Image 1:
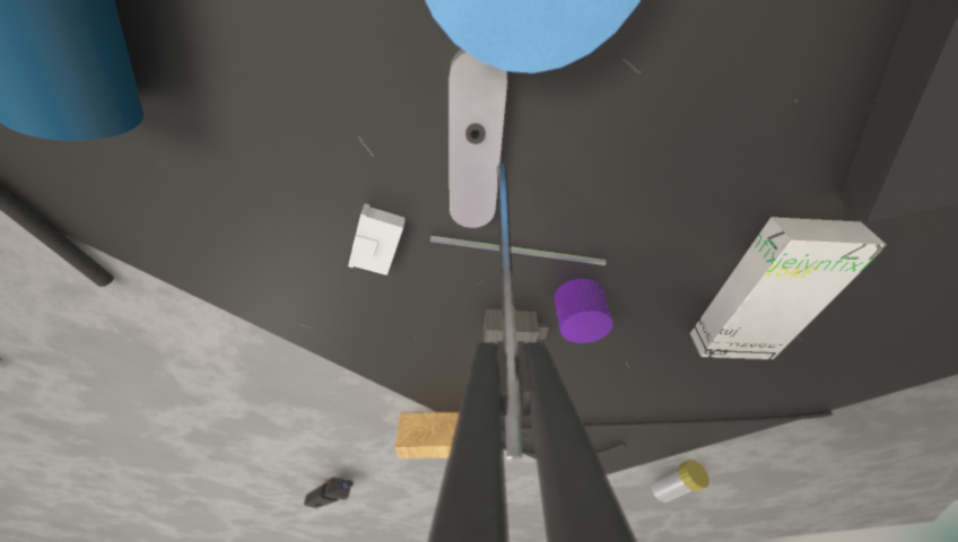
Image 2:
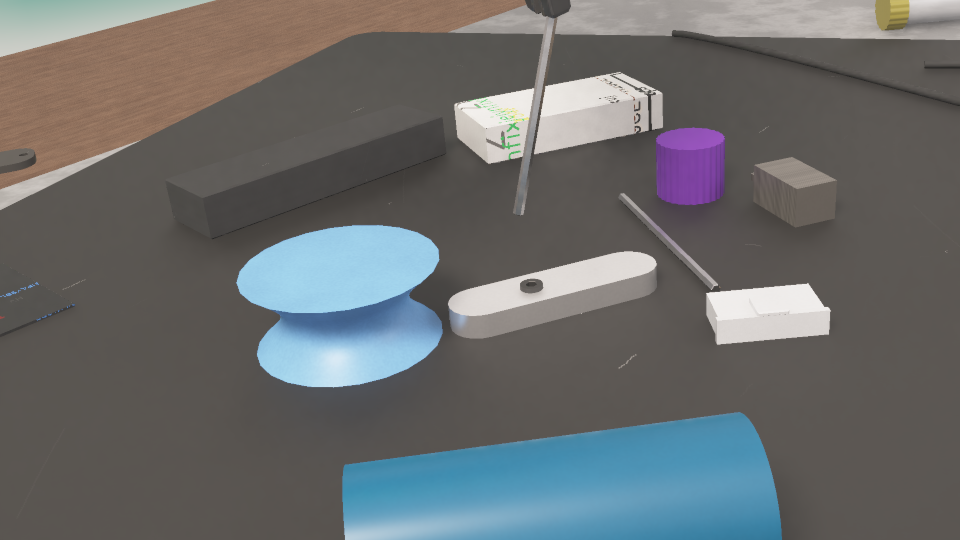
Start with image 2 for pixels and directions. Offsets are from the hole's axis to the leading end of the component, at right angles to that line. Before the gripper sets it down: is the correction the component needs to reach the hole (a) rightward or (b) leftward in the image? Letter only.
a

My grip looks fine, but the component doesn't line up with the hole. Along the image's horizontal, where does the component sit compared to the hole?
To the left of it.

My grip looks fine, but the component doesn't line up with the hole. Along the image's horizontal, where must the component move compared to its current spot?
To the right of it.

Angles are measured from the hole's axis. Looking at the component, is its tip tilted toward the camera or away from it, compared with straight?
toward

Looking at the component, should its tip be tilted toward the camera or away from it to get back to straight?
away

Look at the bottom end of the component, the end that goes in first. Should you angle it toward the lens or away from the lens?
away

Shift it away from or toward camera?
Toward

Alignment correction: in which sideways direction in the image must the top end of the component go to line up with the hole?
Left
